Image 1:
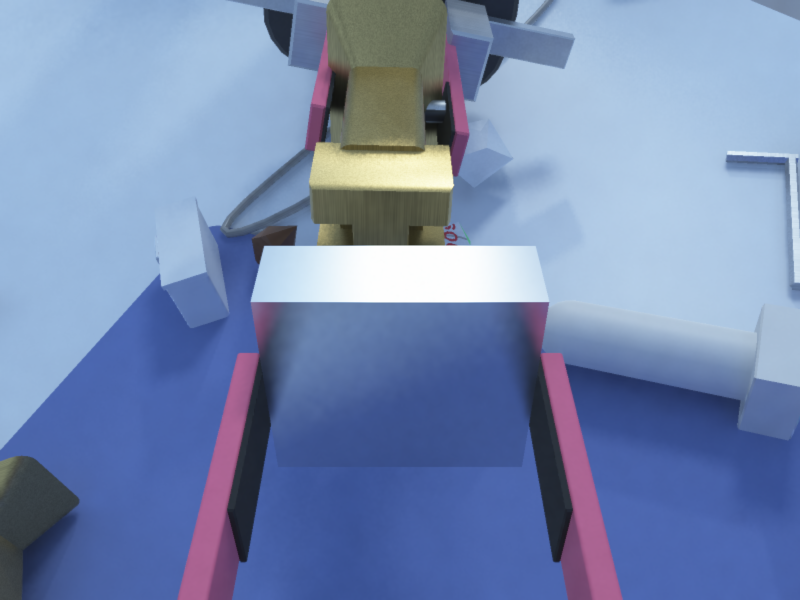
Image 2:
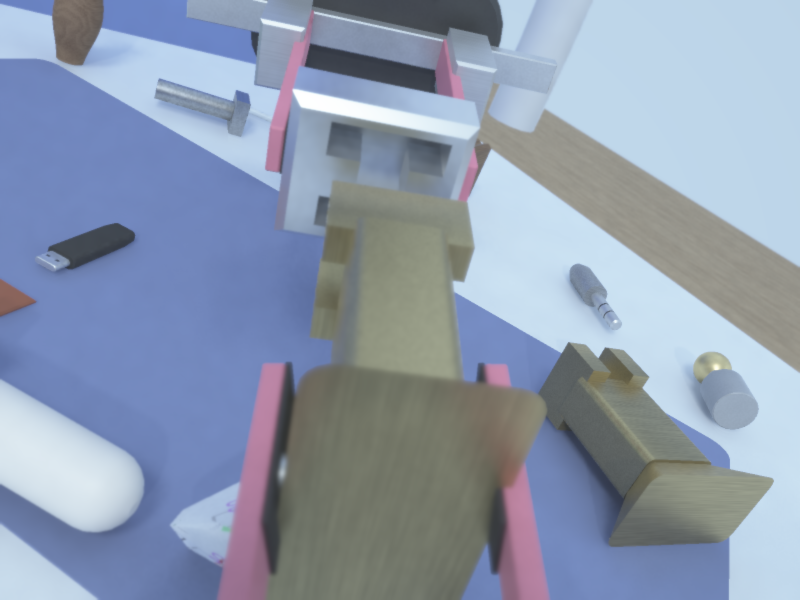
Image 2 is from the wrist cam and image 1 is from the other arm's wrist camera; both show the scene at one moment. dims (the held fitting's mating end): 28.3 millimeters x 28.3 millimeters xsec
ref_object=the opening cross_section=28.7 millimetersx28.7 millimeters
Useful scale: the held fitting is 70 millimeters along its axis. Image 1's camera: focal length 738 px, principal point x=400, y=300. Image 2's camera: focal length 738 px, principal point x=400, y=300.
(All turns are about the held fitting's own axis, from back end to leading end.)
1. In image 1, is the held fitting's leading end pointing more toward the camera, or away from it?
Toward
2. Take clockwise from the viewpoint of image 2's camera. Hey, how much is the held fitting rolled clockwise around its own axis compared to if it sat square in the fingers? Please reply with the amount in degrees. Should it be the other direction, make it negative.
10
